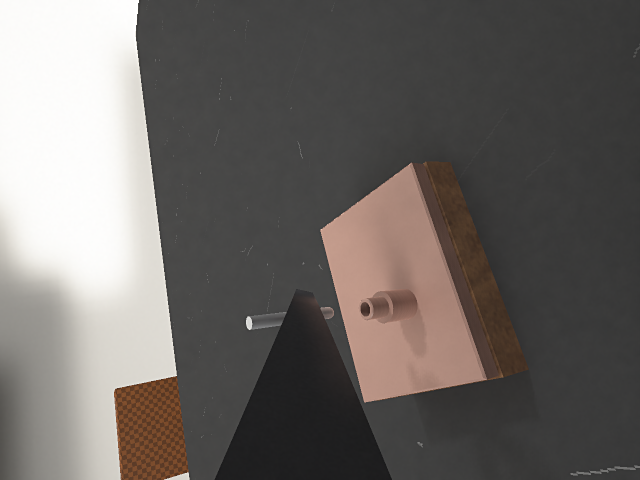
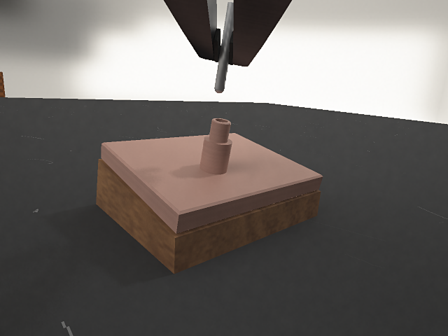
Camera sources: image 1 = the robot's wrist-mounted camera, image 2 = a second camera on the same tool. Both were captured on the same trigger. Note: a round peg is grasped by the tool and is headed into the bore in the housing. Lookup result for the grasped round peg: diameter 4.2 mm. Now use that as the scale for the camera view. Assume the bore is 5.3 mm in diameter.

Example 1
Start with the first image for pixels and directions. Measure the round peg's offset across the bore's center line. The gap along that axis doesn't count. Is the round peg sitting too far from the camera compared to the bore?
Yes

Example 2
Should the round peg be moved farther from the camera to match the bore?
No

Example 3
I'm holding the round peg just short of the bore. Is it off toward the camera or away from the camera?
It's off away from the camera.
